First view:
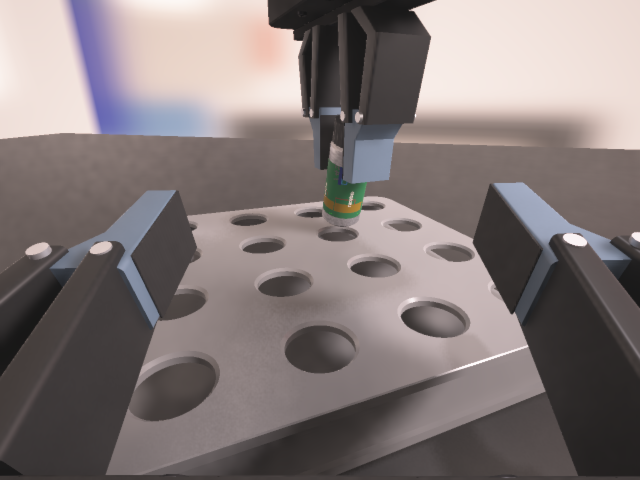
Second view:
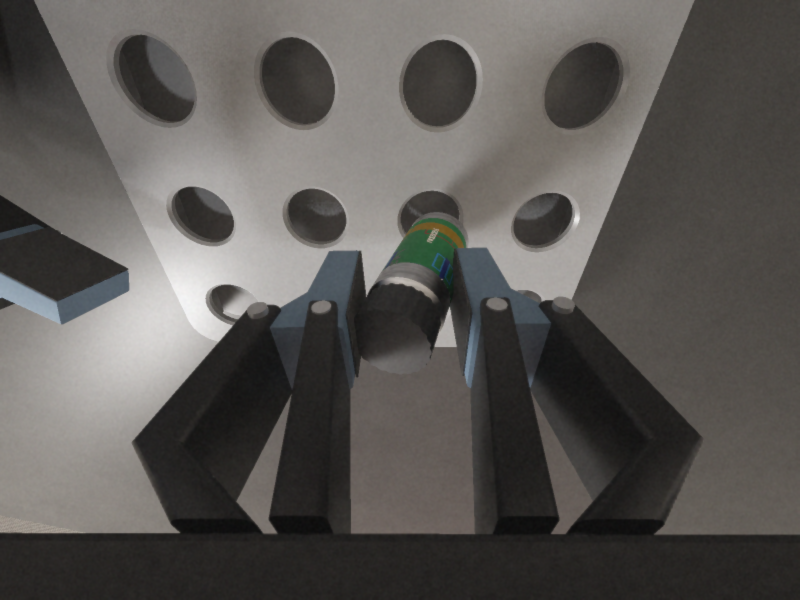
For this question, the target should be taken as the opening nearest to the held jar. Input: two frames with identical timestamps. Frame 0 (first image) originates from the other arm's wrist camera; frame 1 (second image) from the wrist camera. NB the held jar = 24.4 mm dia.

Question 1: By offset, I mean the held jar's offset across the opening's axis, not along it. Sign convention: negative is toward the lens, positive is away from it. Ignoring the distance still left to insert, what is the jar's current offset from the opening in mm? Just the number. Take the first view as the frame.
4.3
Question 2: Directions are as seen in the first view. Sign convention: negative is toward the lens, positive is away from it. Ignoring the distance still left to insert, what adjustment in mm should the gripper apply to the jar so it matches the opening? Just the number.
-4.3
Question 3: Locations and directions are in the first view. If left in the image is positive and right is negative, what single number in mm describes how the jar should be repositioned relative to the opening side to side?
+1.7 mm
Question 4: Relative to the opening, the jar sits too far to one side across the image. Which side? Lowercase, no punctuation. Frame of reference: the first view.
right
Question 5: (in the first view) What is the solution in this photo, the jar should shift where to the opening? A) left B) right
A
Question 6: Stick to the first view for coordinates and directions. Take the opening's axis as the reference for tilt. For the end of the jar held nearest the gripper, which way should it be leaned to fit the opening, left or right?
left
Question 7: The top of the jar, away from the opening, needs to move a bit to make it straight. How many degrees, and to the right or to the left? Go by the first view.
7° to the left
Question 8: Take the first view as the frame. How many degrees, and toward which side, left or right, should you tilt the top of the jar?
7 degrees, left
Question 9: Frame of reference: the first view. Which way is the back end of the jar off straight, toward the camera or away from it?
Toward the camera, by 16°.
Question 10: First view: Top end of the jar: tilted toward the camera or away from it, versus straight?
Toward
